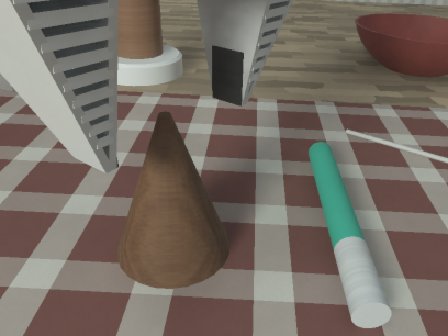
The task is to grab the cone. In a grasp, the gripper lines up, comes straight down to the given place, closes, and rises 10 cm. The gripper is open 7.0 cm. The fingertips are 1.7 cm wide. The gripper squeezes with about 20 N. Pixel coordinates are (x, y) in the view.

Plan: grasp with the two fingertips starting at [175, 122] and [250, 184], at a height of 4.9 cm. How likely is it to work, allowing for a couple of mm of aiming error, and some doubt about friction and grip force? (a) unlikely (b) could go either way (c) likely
a
